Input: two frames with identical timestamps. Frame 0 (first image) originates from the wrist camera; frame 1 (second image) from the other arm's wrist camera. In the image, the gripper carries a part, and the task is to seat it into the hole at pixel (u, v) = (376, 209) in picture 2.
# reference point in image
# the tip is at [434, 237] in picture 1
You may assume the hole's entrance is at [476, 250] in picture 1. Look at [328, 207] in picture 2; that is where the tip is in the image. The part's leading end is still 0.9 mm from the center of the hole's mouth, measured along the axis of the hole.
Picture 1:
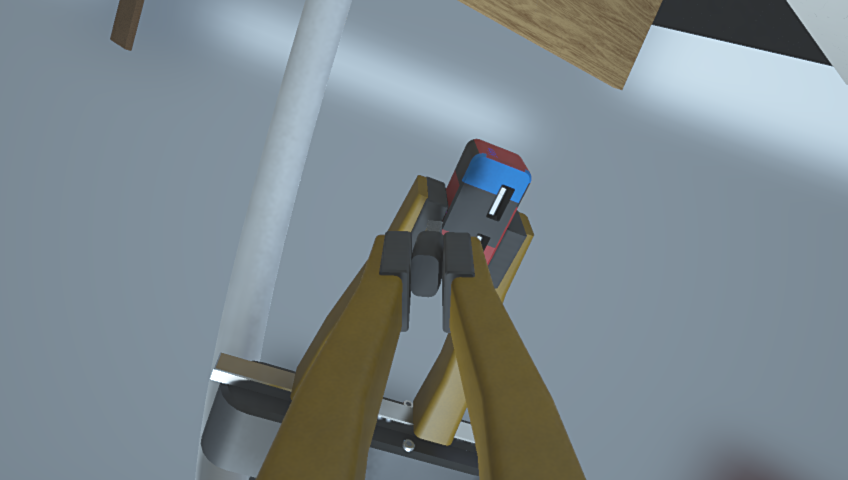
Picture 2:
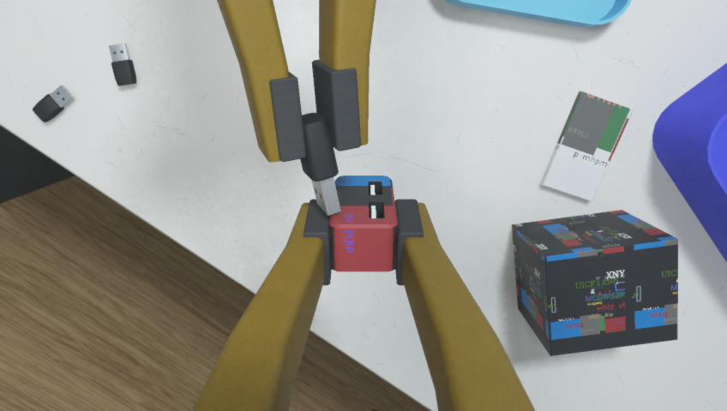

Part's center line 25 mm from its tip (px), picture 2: [311, 132]
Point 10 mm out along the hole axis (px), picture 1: [480, 265]
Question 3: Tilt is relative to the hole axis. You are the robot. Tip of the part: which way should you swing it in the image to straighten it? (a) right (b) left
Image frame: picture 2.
b
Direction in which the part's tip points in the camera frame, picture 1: [0.12, -0.38, 0.92]
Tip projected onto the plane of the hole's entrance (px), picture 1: [434, 236]
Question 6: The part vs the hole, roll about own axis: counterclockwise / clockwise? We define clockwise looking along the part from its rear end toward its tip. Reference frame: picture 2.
Counterclockwise
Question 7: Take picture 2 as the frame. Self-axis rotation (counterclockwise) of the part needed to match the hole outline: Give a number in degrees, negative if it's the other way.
-21
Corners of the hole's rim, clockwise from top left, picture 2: [368, 202], [383, 202], [384, 218], [369, 218]
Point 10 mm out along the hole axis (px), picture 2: [376, 180]
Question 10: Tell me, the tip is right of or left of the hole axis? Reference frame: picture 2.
Left
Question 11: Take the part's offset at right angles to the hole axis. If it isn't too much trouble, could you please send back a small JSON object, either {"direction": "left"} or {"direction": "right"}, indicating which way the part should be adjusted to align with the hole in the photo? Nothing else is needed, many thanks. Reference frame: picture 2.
{"direction": "right"}
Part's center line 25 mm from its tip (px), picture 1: [426, 269]
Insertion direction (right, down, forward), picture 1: [-0.05, -0.44, 0.90]
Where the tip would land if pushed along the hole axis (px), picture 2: [328, 210]
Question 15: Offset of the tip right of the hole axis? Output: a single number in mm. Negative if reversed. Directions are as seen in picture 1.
-13
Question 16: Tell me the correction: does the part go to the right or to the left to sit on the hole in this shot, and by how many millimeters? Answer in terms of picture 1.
To the right, 13 millimeters
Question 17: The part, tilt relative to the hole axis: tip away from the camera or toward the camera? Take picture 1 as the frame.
Away
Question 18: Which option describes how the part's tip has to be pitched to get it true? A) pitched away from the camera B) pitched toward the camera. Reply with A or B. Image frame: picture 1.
B
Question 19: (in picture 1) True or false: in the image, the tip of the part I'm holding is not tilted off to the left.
True
